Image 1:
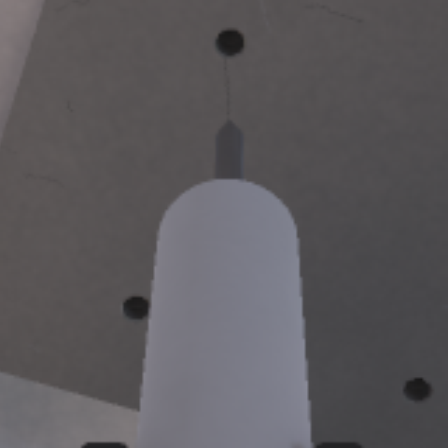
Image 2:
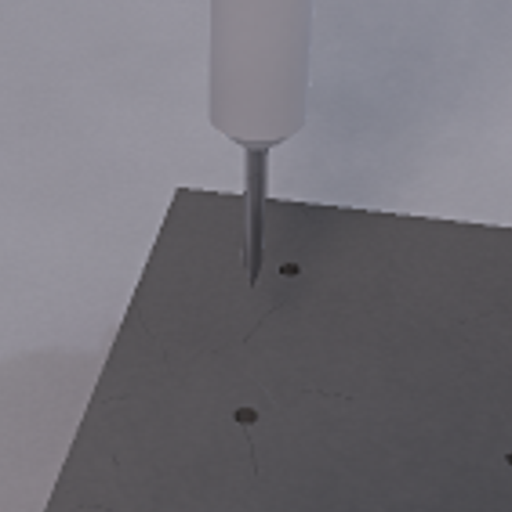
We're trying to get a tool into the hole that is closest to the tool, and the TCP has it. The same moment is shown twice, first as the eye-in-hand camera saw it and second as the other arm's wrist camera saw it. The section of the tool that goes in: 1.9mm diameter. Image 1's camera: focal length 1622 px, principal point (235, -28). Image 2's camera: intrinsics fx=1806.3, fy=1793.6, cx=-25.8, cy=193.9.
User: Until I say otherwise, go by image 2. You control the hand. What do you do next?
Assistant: It's lined up and straight, so slide it straight in.
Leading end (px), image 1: (230, 122)
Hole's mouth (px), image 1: (229, 43)
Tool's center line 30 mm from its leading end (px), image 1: (225, 350)
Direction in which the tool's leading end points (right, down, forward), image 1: [0.00, -0.31, 0.95]
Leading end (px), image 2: (251, 286)
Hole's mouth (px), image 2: (245, 415)
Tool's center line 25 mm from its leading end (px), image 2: (260, 42)
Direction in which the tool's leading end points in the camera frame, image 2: [0.05, 0.84, 0.54]
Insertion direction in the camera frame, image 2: [0.05, 0.84, 0.54]
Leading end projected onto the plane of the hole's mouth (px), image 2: (247, 416)
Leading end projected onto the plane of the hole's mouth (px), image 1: (230, 44)
